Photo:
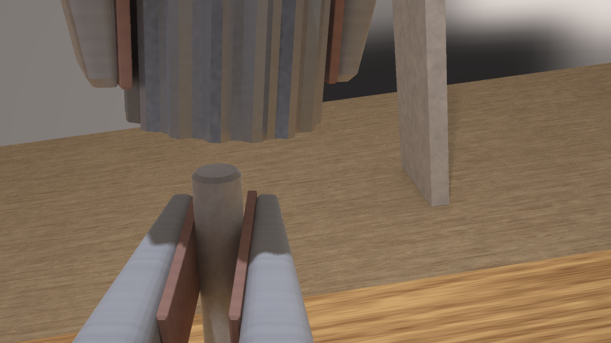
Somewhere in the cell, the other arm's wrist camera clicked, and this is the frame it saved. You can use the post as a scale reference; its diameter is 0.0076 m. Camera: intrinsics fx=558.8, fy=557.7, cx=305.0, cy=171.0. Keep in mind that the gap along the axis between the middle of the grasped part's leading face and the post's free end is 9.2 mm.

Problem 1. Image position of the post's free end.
(216, 170)

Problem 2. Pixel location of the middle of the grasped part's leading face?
(225, 114)

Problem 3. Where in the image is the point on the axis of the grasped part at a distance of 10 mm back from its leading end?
(226, 43)

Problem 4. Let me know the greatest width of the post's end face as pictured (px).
41

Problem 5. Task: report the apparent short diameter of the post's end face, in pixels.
14

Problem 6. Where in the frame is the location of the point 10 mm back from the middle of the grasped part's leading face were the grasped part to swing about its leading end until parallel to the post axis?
(221, 43)

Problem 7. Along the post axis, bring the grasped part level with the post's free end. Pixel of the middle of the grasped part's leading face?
(228, 174)

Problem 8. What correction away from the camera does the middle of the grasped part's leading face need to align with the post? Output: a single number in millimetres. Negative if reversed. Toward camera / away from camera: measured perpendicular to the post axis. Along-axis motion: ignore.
2.2

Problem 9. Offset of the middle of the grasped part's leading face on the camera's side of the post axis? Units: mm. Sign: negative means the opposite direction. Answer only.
2.2

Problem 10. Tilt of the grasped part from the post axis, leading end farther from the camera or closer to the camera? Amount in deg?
0 deg
